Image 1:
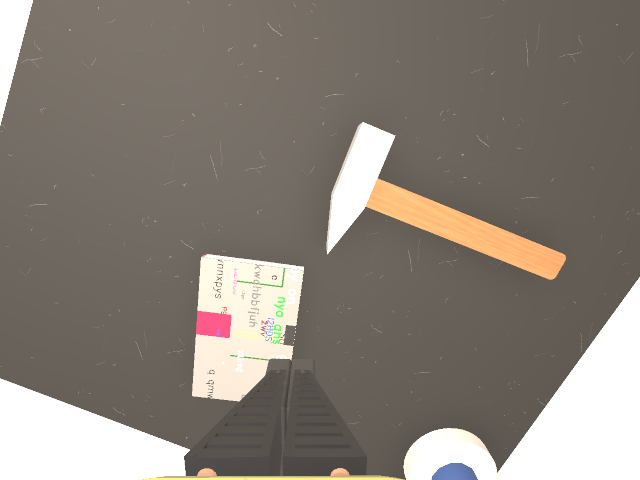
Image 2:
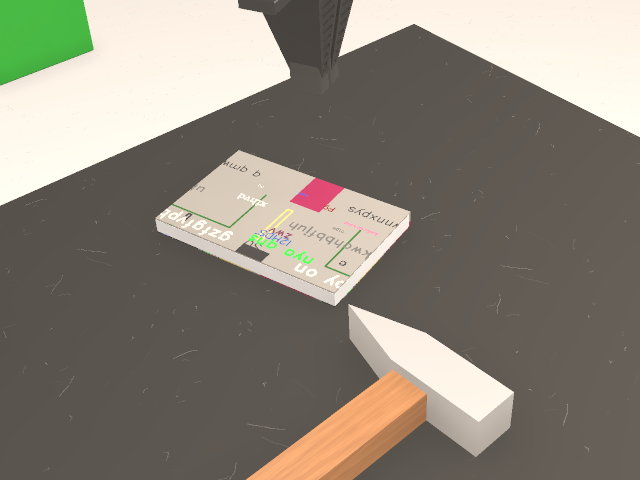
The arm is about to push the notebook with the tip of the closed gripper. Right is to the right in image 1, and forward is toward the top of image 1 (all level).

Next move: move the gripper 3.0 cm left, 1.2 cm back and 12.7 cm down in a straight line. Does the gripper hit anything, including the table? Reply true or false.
false
